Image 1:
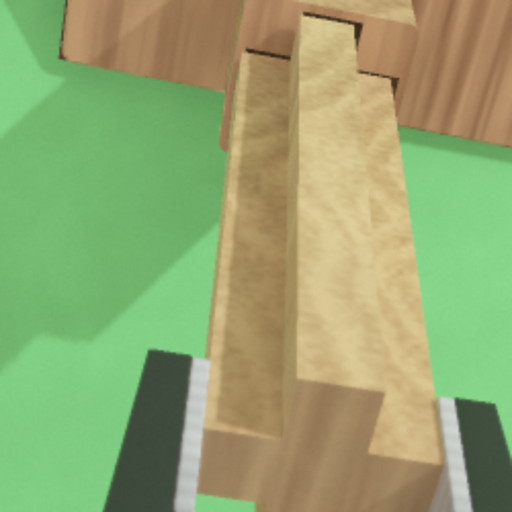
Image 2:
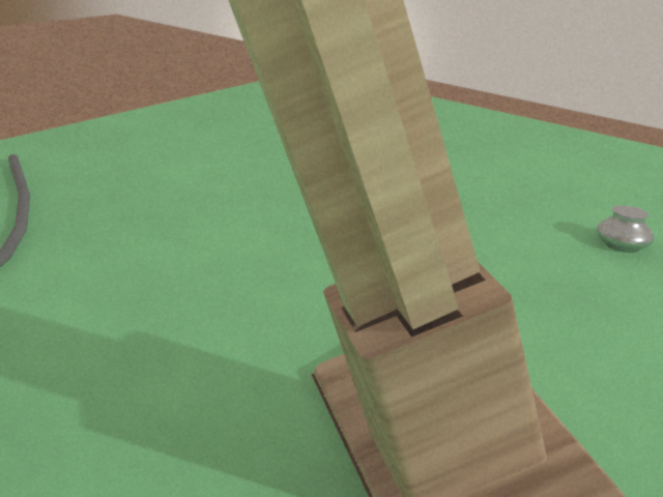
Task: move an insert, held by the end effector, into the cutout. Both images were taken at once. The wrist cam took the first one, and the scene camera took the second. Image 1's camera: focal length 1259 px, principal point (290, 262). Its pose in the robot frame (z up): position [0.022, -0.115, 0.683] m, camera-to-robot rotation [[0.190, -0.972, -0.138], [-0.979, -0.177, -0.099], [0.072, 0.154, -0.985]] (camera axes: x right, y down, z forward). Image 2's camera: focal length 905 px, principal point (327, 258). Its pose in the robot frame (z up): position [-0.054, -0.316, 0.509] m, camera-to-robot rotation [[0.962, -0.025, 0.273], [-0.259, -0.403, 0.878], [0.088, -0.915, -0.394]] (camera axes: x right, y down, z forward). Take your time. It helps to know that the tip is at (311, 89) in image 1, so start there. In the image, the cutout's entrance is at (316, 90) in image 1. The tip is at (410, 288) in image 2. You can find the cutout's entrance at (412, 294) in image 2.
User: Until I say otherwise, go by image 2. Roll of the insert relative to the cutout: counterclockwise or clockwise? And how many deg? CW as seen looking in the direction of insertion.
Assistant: Counterclockwise, 1°
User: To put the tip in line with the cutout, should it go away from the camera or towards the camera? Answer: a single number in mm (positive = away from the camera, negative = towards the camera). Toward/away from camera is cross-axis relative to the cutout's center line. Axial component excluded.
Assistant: -1.2
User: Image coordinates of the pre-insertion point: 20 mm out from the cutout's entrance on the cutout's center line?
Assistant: (391, 220)
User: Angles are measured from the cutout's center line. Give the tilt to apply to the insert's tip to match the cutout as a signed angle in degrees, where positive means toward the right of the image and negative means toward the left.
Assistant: -2°
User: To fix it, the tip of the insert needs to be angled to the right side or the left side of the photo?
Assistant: It needs to be angled to the left side.
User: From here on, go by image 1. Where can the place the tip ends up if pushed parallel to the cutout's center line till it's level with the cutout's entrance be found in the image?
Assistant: (311, 88)
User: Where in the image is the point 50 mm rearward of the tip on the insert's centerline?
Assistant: (312, 210)
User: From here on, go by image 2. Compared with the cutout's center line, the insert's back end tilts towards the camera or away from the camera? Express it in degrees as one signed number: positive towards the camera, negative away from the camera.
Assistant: 1
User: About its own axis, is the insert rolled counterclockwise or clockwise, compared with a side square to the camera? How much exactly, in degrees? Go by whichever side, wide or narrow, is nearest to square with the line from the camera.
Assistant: Counterclockwise, 12°
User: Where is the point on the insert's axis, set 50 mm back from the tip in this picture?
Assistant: (346, 93)
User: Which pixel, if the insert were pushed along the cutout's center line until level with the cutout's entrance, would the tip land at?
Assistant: (411, 291)
